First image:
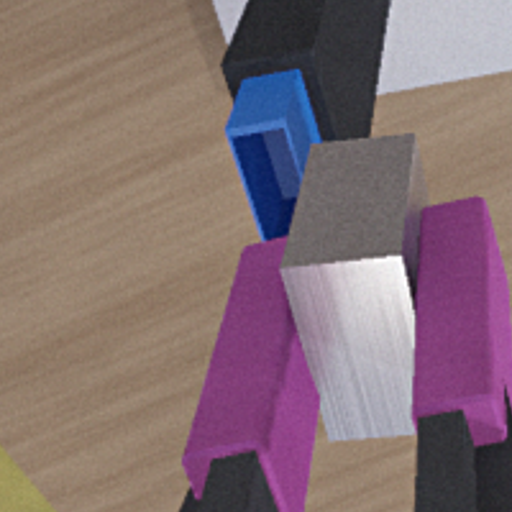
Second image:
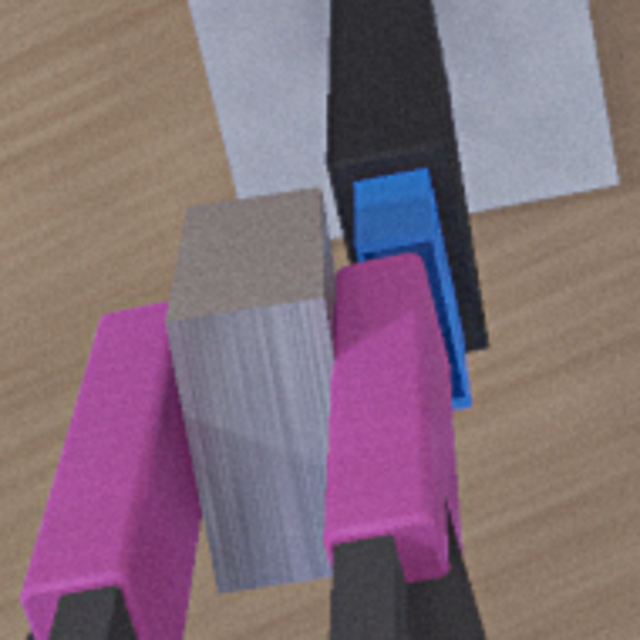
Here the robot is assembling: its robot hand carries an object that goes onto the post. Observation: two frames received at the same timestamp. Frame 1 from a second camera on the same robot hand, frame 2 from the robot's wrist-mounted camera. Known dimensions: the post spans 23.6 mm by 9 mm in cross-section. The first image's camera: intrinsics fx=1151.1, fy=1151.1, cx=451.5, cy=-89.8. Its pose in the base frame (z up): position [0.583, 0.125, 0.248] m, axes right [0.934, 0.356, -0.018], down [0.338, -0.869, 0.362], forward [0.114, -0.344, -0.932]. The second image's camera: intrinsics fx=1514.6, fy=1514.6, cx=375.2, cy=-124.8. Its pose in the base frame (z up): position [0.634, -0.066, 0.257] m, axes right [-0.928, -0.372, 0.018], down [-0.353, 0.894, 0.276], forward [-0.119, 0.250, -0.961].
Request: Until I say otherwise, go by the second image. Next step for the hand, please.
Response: Tilt the object's back end 3.6 degrees to the far side, pivoting on its leading end. Twist it 3.3 degrees counterclockwise, as seen from its back end. Move the object 15.7 mm right and 3.0 mm to the far side. Then guide it straight on.

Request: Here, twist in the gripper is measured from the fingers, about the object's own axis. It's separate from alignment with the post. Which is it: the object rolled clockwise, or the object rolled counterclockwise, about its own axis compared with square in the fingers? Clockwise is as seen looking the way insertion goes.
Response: clockwise
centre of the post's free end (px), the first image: (276, 192)
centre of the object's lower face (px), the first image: (382, 219)
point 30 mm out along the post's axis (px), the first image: (237, 336)
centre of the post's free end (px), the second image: (414, 326)
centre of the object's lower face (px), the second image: (275, 316)
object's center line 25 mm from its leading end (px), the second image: (269, 447)
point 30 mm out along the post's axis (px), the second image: (428, 504)
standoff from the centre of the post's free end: 2.5 mm
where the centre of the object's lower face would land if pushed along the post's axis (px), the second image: (276, 304)
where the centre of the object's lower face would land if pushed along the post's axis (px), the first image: (383, 209)

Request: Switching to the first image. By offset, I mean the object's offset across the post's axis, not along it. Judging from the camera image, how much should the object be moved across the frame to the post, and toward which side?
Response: 16.0 mm toward the left

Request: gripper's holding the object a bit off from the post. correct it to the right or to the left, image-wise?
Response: to the left
